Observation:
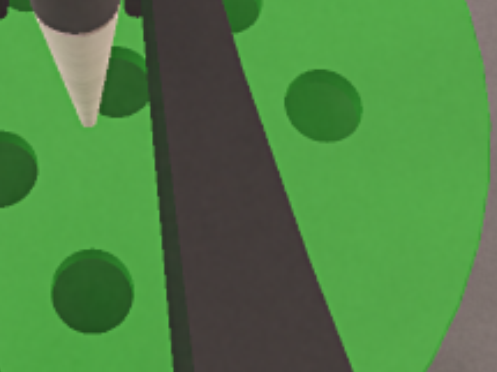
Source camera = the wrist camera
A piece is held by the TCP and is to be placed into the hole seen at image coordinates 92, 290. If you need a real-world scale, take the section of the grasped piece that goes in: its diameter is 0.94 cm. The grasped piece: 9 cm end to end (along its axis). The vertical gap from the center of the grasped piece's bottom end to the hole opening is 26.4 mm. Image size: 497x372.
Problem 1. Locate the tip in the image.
(88,120)
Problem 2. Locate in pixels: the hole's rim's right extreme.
(134,291)
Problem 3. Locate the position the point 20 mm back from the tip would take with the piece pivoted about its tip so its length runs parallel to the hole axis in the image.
(88,55)
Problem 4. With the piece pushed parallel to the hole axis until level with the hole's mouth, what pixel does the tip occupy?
(88,189)
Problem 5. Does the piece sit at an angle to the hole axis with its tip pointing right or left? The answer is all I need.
Right
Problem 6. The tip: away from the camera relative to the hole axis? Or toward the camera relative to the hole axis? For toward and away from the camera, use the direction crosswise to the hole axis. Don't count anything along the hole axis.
Away
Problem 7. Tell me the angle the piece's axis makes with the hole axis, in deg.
2
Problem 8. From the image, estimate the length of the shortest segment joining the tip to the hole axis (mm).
14
